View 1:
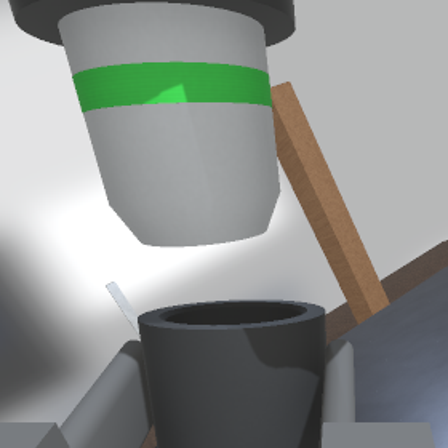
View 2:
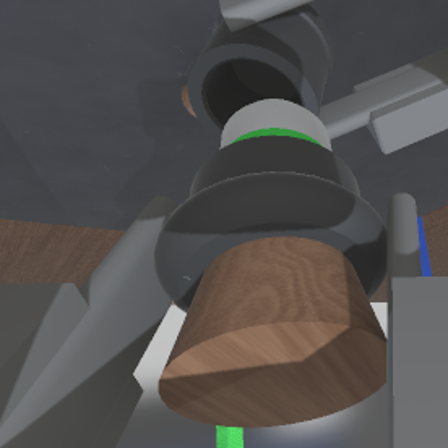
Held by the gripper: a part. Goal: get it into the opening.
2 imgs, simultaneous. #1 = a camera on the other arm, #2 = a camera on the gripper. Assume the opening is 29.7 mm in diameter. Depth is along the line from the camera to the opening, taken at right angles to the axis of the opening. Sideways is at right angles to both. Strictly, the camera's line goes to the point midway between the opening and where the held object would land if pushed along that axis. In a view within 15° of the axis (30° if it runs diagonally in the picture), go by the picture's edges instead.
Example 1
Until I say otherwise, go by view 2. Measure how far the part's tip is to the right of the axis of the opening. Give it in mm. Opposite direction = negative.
8.6
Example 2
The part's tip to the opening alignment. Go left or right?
left
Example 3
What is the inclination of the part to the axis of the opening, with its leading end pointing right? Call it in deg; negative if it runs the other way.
-9
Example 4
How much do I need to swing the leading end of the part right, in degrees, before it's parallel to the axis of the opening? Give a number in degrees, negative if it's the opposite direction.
9
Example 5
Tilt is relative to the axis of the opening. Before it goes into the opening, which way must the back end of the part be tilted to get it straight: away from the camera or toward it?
The back end must be tilted 5° away from the camera.
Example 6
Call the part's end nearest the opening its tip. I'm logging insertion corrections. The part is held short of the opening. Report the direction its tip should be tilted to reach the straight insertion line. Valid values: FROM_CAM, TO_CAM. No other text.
TO_CAM
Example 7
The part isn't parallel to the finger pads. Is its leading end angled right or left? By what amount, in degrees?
left, 11 deg
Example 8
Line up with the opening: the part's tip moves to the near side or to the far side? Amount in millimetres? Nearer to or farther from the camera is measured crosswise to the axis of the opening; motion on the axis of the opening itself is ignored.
far side, 5.0 mm
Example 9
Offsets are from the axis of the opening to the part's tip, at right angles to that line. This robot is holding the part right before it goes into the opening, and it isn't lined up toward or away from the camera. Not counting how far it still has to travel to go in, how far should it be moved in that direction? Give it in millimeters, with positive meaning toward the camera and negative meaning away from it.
-5.0 mm
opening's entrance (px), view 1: (235, 311)
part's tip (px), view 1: (205, 234)
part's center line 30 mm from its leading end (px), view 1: (167, 30)
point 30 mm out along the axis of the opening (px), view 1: (223, 160)
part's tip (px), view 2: (277, 134)
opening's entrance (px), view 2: (254, 106)
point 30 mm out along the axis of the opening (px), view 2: (231, 166)
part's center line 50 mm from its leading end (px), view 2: (281, 267)
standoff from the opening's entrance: 16.1 mm
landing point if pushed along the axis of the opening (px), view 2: (286, 104)
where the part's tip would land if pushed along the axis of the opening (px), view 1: (214, 319)
